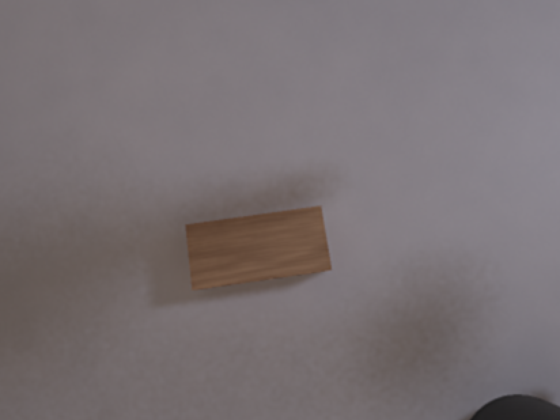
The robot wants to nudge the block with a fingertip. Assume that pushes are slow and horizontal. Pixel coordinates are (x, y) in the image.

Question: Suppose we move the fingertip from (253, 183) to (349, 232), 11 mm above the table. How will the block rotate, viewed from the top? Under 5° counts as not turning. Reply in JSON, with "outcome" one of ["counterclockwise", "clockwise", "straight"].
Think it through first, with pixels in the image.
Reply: In the image, it goes mostly right.
The center of mass is at (258, 248).
The push's line passes above the center of mass.
Pushing right, above the center of mass, turns it clockwise.
Answer: {"outcome": "clockwise"}
